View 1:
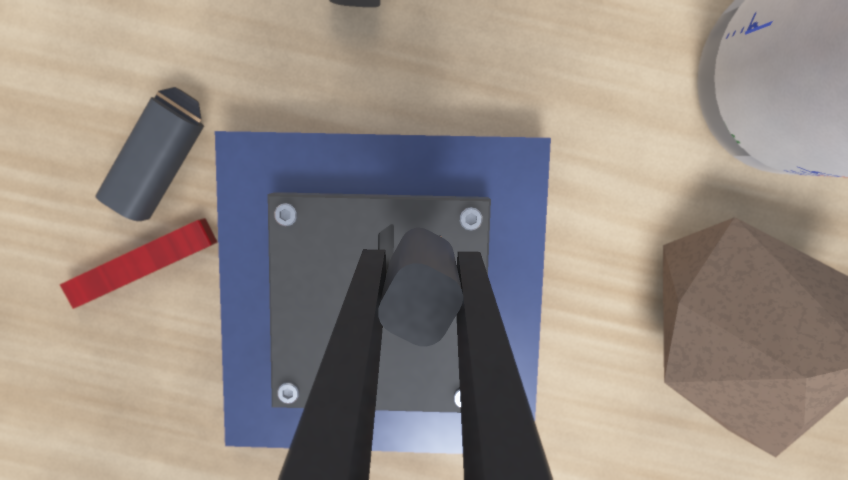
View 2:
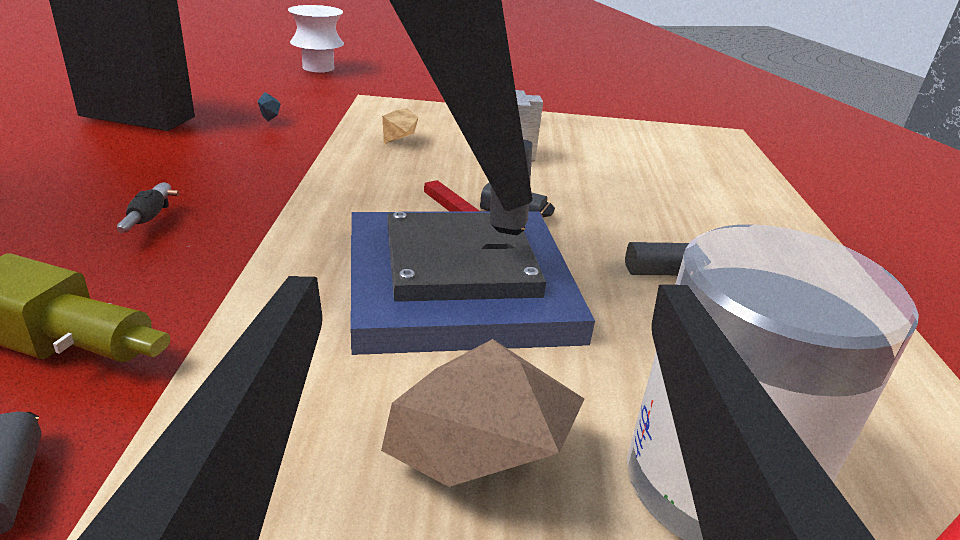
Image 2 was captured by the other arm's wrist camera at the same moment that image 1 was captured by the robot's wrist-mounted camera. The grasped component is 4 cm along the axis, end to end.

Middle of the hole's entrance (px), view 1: [385, 251]
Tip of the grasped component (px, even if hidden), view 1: [421, 254]
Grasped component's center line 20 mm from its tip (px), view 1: [421, 276]
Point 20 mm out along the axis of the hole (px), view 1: [379, 265]
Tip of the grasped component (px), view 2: [508, 232]
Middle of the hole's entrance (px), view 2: [497, 246]
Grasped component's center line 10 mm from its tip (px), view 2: [509, 212]
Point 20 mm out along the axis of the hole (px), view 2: [502, 206]
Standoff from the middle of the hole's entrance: 12.6 mm
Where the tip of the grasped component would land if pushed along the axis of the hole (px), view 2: [505, 258]
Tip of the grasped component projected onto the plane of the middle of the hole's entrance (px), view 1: [422, 246]

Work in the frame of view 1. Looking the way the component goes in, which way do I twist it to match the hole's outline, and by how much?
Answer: Counterclockwise, 27°

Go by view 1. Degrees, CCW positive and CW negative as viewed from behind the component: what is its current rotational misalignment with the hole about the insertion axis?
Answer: -27°

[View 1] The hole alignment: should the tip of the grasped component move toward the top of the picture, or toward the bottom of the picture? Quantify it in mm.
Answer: 1.4 mm down

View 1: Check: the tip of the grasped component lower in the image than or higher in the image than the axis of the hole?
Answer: Higher

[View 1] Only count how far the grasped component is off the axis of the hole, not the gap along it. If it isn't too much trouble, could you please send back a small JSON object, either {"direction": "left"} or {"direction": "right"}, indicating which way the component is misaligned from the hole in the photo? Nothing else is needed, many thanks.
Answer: {"direction": "right"}

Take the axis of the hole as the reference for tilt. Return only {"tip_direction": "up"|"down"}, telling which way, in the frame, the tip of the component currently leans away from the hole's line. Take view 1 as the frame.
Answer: {"tip_direction": "up"}

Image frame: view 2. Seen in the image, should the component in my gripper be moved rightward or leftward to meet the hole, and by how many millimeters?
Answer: Leftward, 4.0 mm

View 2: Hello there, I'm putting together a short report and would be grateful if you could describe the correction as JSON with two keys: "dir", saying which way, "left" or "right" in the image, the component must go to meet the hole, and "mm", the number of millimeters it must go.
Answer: {"dir": "left", "mm": 4.0}

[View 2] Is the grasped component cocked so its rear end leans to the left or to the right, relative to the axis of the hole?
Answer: Left

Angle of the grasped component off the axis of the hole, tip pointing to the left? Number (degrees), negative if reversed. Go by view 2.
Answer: -4
